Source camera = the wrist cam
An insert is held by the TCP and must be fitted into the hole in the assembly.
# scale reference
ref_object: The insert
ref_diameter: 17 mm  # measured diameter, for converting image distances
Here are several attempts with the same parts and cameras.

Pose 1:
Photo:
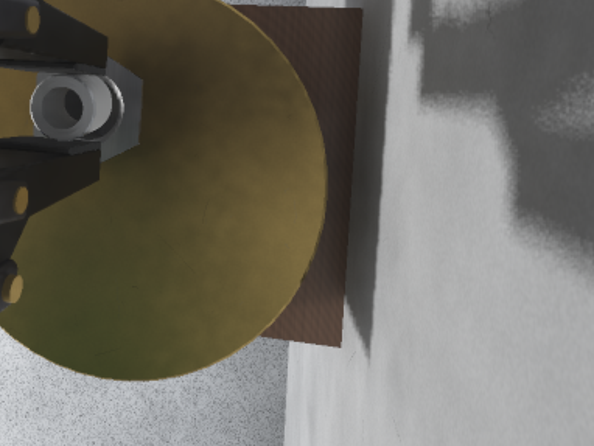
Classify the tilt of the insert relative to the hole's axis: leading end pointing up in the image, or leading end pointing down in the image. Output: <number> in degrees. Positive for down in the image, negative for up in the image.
-5

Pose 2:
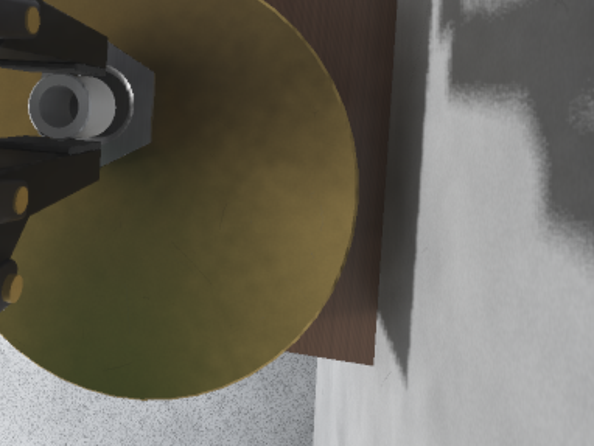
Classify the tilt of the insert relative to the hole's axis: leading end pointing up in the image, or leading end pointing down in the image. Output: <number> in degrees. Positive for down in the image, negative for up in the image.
0

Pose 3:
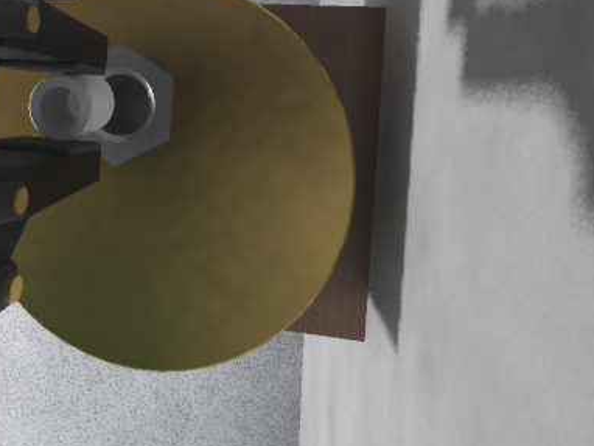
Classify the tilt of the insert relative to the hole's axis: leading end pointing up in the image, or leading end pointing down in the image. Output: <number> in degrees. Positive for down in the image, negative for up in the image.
-5
